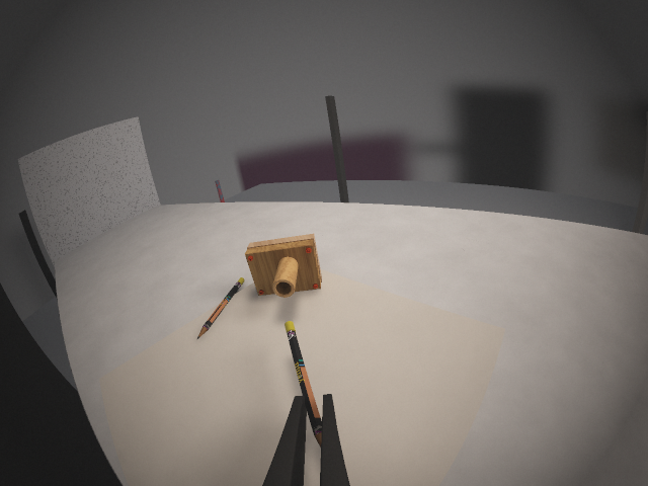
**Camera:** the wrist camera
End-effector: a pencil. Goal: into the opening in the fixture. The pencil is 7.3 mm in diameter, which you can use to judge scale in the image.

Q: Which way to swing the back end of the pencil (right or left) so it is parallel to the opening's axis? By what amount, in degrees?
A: 15 degrees left
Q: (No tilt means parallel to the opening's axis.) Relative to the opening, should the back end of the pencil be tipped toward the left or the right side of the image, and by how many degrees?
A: Toward the left side, 15 degrees
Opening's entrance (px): [283, 288]
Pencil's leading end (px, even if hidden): [288, 323]
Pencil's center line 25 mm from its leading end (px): [294, 346]
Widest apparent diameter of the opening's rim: 15 px
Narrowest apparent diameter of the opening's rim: 12 px
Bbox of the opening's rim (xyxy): [275, 282, 291, 294]
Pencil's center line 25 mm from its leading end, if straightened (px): [285, 347]
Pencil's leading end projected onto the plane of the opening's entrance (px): [293, 290]
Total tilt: 15 degrees
